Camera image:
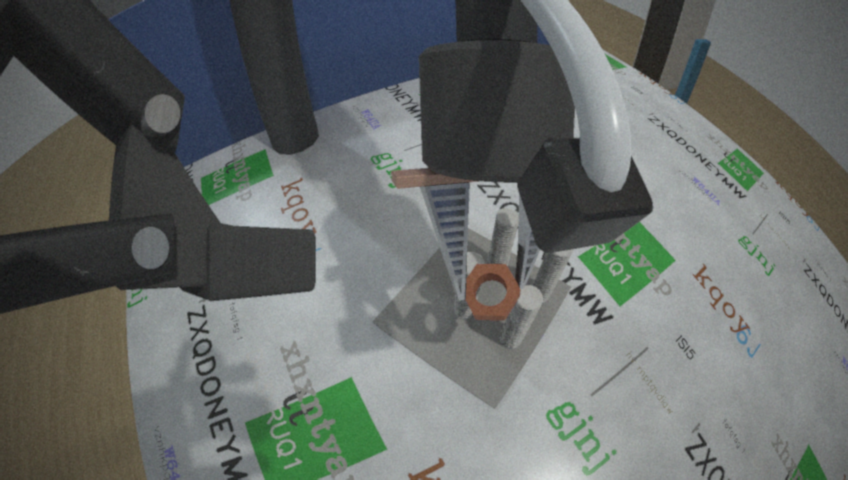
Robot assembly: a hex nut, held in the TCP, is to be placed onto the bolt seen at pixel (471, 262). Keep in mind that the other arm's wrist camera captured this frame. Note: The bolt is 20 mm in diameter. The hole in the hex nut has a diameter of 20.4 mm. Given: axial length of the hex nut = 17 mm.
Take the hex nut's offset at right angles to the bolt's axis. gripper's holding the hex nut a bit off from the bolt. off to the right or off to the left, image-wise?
to the right
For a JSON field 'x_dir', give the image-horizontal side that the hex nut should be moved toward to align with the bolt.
left
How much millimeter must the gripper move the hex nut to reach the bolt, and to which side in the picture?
17.7 mm to the left
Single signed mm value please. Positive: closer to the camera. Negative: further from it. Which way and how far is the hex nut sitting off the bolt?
30.2
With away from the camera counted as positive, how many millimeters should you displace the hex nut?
30.2 mm
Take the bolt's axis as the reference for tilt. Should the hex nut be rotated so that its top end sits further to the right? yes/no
yes
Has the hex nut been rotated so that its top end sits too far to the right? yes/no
no
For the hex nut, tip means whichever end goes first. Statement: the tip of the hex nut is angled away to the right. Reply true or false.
true
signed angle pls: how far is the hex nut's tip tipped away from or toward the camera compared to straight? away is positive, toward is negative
+16°
